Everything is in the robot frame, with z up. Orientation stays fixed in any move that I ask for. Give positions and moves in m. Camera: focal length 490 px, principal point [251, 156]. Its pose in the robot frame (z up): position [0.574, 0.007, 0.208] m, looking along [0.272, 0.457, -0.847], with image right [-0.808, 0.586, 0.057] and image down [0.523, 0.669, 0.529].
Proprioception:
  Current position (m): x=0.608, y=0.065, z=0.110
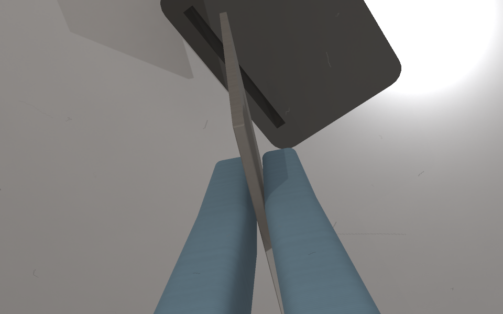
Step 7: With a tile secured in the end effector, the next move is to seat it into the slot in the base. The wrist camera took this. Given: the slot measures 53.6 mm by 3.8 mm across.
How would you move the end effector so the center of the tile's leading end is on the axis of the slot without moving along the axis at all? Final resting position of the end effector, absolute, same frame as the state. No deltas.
x=0.608, y=0.064, z=0.110
